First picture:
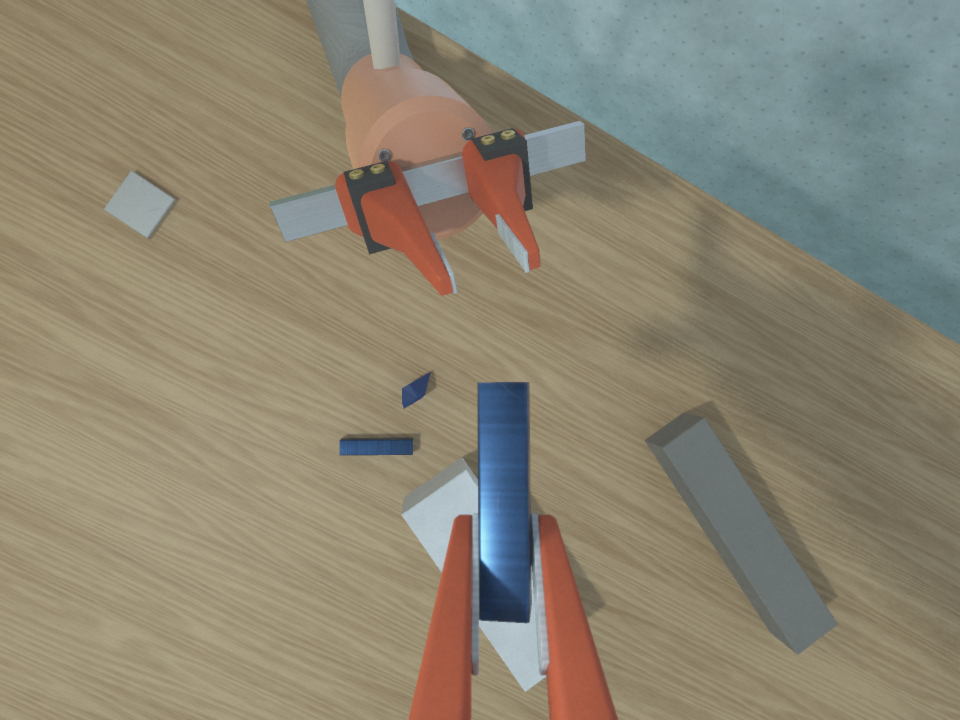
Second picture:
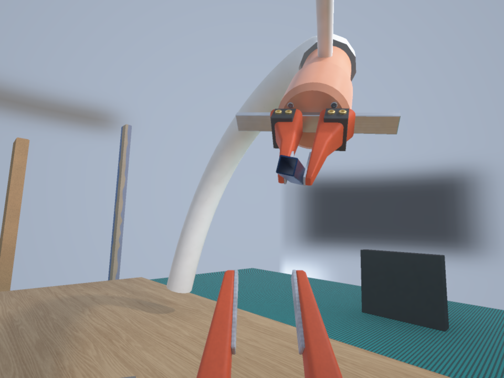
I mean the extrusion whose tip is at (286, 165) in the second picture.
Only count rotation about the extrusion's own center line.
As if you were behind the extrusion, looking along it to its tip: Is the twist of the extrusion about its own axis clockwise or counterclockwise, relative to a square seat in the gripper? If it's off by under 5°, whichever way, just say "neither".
Counterclockwise
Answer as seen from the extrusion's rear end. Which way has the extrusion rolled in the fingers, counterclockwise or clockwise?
Counterclockwise
